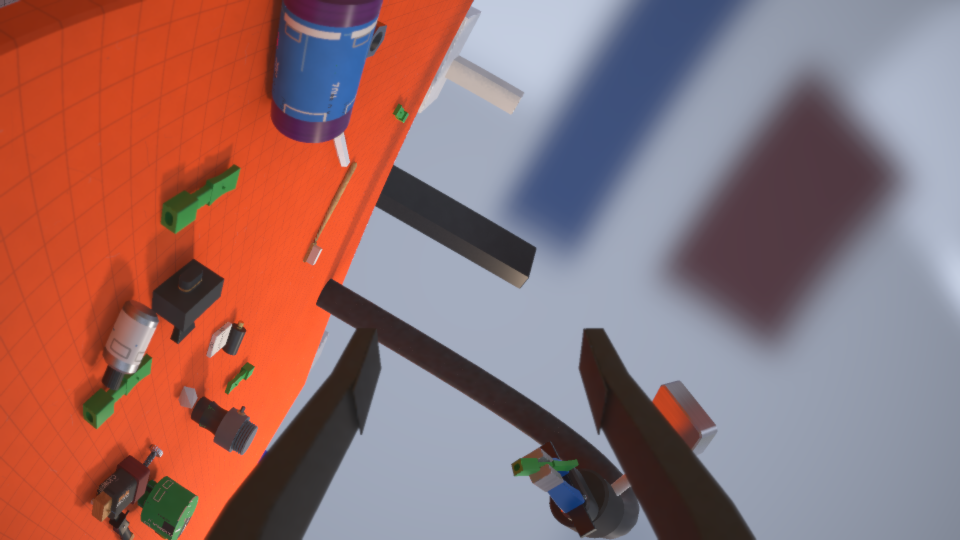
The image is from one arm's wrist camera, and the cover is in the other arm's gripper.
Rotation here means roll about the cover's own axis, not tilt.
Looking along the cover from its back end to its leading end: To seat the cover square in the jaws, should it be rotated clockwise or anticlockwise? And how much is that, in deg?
clockwise, 15.1°
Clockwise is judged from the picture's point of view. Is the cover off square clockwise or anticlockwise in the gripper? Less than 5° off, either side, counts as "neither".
clockwise
